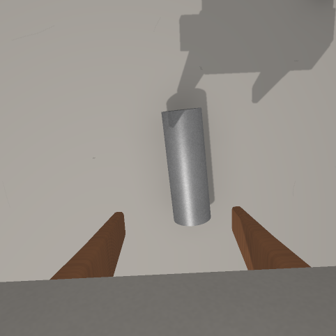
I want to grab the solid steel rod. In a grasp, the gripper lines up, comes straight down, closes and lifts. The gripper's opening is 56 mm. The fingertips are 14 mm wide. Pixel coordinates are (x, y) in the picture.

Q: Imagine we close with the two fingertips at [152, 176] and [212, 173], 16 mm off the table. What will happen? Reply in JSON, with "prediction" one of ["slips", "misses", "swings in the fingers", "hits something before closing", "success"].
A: {"prediction": "success"}
